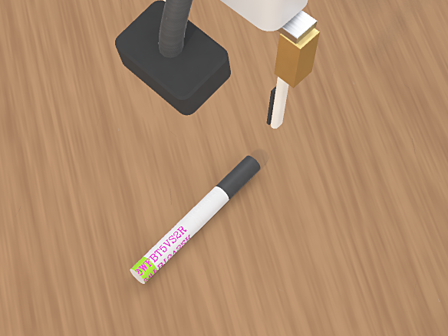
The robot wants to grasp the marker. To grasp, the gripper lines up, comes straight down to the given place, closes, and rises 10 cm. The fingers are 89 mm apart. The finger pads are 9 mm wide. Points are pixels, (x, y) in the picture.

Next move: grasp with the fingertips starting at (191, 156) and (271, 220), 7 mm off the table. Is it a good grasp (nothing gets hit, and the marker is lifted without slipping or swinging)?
Yes
